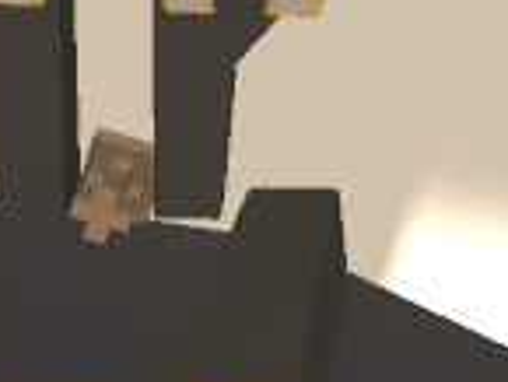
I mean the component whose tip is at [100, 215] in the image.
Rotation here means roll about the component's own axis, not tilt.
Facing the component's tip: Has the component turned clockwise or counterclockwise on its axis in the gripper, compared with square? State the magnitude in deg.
Clockwise, 16 degrees

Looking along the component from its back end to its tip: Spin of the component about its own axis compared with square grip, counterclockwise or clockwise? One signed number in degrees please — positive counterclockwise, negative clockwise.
16
